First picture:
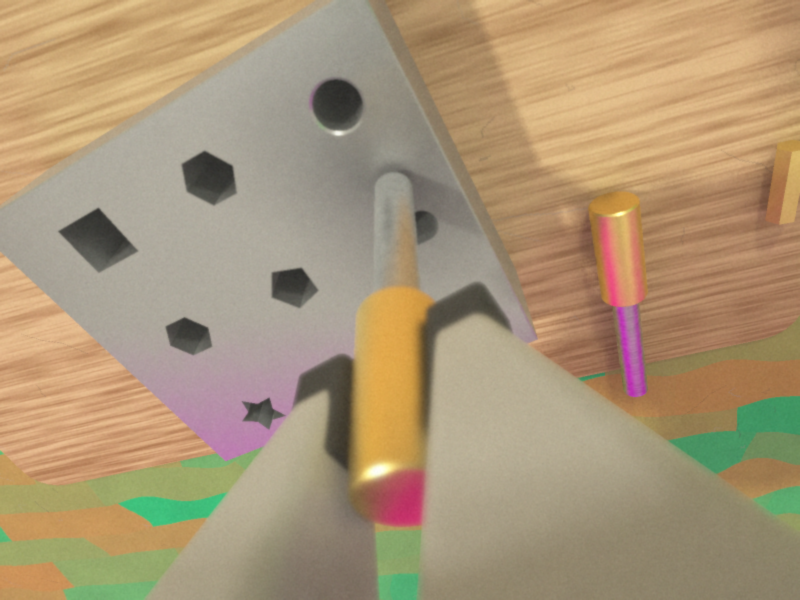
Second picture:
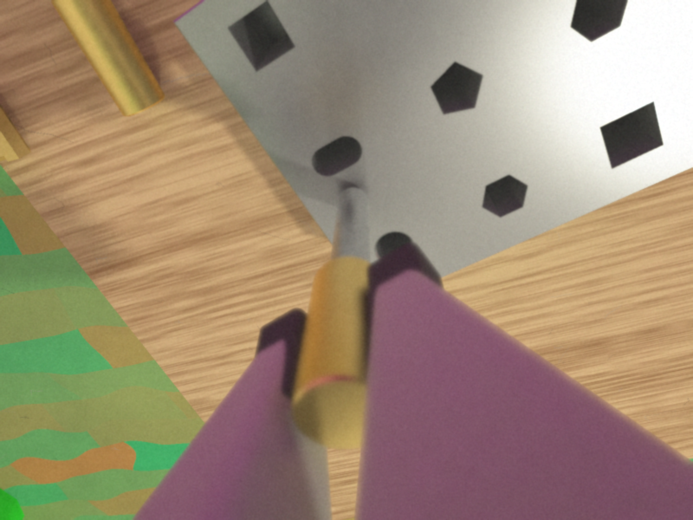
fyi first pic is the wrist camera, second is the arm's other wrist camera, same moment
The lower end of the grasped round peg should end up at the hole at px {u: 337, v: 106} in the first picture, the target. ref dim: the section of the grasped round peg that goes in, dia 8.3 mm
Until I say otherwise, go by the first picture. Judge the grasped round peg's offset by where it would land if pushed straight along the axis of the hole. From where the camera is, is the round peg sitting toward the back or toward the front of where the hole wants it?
back
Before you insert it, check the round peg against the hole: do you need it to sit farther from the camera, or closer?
Closer
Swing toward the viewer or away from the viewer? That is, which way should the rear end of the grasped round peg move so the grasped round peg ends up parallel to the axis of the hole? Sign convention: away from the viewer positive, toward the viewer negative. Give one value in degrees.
-5
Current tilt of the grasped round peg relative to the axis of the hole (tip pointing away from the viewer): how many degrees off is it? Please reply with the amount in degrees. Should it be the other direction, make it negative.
-5
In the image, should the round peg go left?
Yes
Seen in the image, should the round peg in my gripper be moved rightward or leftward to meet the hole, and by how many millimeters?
Leftward, 14.4 mm
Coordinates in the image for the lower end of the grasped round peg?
(393, 189)
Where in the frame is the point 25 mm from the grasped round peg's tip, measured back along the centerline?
(396, 254)
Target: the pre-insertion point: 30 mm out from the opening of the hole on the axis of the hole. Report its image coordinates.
(321, 158)
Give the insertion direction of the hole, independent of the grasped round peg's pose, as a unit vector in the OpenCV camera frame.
[0.00, -0.58, 0.82]
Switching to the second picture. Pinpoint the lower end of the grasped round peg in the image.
(353, 202)
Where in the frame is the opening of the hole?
(394, 248)
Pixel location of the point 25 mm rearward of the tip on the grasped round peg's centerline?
(351, 244)
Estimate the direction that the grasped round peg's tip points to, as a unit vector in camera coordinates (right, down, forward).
[0.03, -0.50, 0.87]
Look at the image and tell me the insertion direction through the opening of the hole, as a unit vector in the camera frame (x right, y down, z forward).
[0.00, -0.58, 0.82]
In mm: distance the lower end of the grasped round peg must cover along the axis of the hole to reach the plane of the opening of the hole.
2.8 mm
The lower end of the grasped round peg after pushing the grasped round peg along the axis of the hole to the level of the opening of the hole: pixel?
(353, 197)
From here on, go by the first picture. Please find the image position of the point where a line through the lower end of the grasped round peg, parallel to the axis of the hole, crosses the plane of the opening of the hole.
(393, 184)
